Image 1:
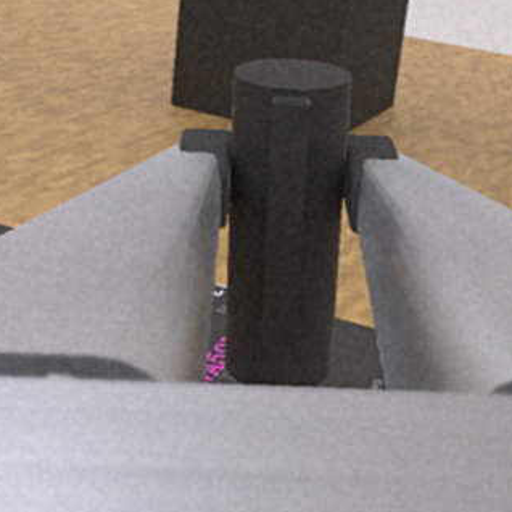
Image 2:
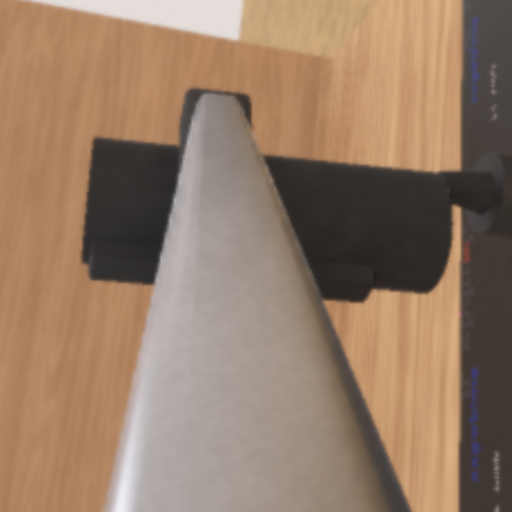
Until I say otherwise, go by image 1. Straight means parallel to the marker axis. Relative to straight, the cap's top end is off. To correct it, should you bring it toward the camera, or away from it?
away
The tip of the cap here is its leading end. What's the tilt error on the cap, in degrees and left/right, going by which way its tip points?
4° right
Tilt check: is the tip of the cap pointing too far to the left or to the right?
right
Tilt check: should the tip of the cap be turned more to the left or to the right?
left
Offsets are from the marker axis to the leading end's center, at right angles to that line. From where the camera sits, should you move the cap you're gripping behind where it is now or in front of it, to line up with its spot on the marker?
Behind
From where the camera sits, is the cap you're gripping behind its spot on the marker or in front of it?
In front
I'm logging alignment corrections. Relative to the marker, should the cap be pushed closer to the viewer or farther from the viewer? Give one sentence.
It should be pushed farther from the viewer.
